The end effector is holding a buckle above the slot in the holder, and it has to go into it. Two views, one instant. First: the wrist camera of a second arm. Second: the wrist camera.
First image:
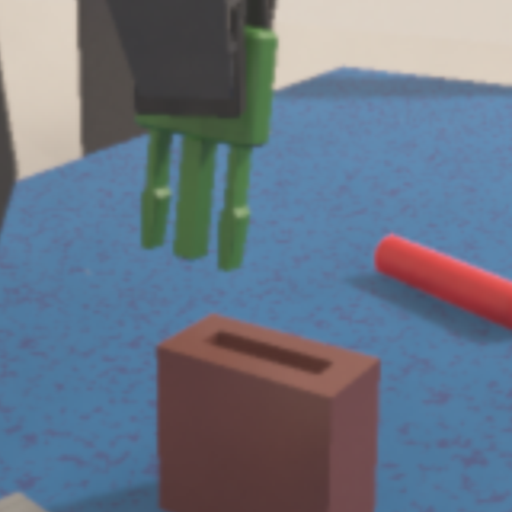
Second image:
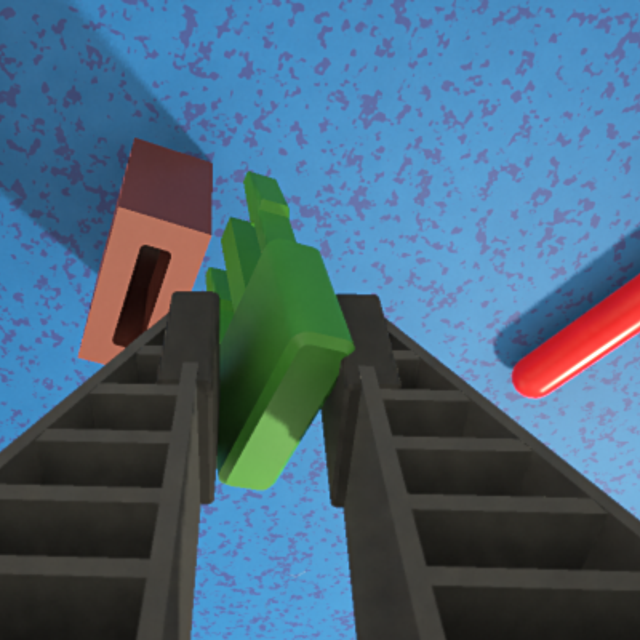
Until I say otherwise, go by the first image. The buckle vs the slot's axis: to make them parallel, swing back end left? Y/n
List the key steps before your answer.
Tip at (190, 257)
20 mm back along its center line: (198, 153)
If it were straight, that would be at (189, 155)
The difference has a component of 9.2 px right
At about 5.39 px/mm, that's 9.2 / 5.39 = 1.7 mm
Its back end leans asin(1.7 / 20) = 5° that way, so its tip points left
Final answer: yes
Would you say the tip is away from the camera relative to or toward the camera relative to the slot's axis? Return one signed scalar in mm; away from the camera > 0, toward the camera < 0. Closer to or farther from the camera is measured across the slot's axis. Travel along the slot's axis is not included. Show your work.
The first image: tip at (190, 257), slot at (267, 351)
The second image: tip at (239, 230), slot at (140, 300)
Let g be the gap along the axis, d the offset away from the first image's camera, and s the offset to the right in the first image
s ≈ -13.9 mm
In the first image it looks 17.5 mm out along the axis: 0.91 g + 0.42 d + 0.02 s = 17.5
In the second image it looks 14.3 mm across the axis (right is positive): 0.9 d + 0.45 s = 14.3
Solving: g = 9.0 mm, d = 22.8 mm
Final answer: 22.8
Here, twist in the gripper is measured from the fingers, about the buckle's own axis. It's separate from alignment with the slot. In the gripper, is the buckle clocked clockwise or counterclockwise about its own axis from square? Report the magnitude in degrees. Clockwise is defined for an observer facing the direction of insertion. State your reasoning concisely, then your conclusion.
Across its tip, its midline runs from (147, 245) to (234, 269)
Square in the fingers, that would run from (138, 249) to (242, 265)
So it's rolled about 20° clockwise
Final answer: clockwise, 20°
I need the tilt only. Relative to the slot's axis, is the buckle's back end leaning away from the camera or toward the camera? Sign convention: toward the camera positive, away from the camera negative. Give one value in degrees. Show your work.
If it were straight, the buckle would be seen about 70° from end-on
It's seen about 74° from end-on
Its back end leans 74 - 70 = 4° away from the camera, so its tip points toward the camera
Final answer: -4
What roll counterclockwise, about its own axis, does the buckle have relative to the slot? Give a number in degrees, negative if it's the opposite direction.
-1
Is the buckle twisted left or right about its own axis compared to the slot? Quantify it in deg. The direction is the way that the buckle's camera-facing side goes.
left, 1°
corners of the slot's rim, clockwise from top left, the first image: (200, 341), (219, 330), (336, 362), (318, 375)
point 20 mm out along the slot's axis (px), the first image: (268, 242)
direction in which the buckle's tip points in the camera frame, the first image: [-0.09, 0.98, 0.18]
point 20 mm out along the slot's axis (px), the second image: (130, 365)
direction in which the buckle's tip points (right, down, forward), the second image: [-0.11, -0.68, 0.72]
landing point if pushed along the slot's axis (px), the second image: (238, 206)
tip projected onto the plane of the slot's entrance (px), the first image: (190, 300)
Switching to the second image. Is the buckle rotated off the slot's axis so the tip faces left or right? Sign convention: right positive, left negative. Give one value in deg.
-6
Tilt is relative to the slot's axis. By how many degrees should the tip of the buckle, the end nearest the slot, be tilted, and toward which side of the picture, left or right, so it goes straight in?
6° to the right
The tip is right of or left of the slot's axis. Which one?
right
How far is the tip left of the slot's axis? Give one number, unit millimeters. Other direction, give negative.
-16.6
